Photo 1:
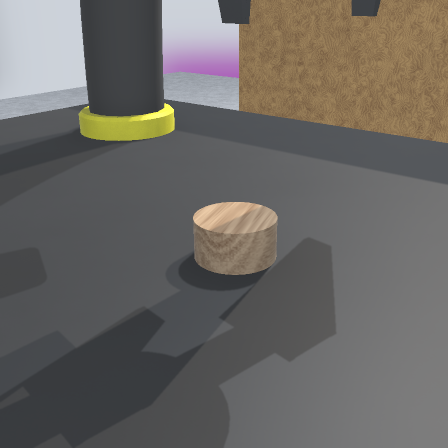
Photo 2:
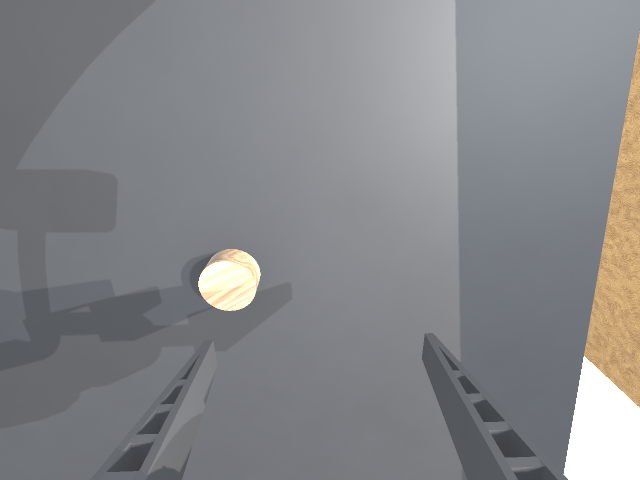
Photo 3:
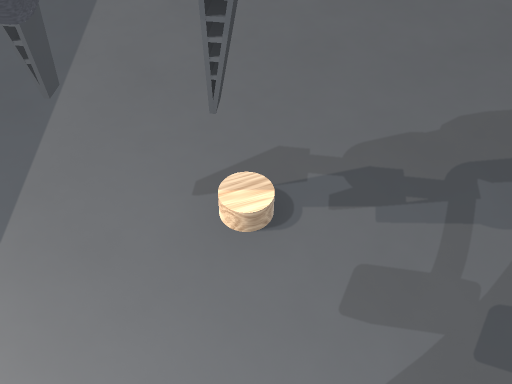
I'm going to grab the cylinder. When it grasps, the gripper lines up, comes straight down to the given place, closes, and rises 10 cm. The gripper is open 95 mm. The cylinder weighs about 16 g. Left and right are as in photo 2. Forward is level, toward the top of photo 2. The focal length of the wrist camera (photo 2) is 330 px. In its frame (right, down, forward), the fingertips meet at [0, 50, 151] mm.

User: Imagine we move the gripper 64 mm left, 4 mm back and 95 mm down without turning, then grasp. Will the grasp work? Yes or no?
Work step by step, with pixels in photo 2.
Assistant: Open fingertips: [161, 266] and [293, 262]
Their height above the table: 13 mm
Way in: clear.
The fingers overlap it by 8 mm from their tips.
Width at the pads: 38 mm
Once gripped, the pads press on it about 15° from head-on.
Weight: about 16 g
Center of mass: [230, 279], 14 mm horizontally from the middle of where it's gripped
The pads can hold that.
Answer: Yes

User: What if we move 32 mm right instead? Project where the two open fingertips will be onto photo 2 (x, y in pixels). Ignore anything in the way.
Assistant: [285, 351] and [491, 345]

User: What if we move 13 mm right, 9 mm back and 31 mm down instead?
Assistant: [256, 325] and [427, 320]
